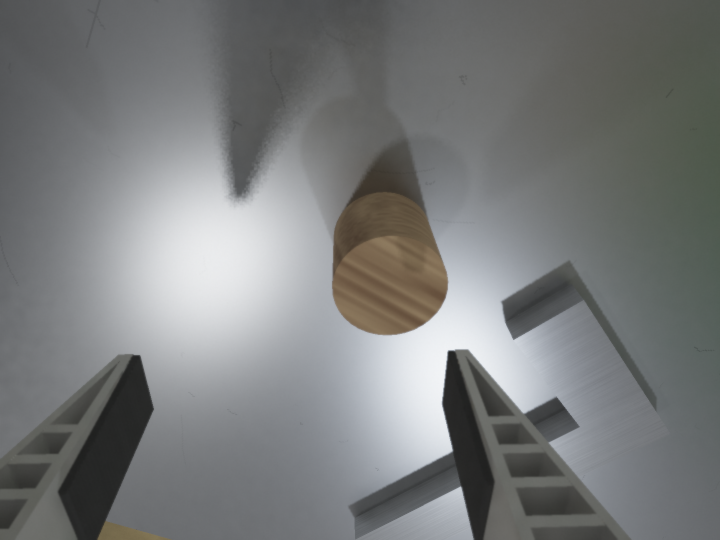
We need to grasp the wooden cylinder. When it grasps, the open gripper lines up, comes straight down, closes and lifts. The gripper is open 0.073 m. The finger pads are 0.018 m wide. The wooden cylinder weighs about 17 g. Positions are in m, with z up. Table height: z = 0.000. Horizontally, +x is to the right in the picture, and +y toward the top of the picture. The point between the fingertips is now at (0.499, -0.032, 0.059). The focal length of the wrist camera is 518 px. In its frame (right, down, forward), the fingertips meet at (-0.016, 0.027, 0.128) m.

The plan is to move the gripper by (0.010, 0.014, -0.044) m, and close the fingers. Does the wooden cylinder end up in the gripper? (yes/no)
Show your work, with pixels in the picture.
Open fingertips: (217, 248) and (454, 246)
Their height above the table: 0.015 m
Way in: clear.
The fingers overlap it by 0.018 m from their tips.
Width at the pads: 0.032 m
Once gripped, the pads press on it head-on.
Weight: about 17 g
Center of mass: (385, 261), 0.004 m horizontally from the middle of where it's gripped
The pads can hold that.
Answer: yes

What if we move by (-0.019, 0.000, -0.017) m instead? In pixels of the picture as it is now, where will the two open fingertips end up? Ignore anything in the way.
(95, 342) and (363, 338)

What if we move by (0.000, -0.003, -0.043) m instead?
(192, 297) and (420, 295)

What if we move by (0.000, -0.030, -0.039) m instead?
(203, 372) and (417, 368)
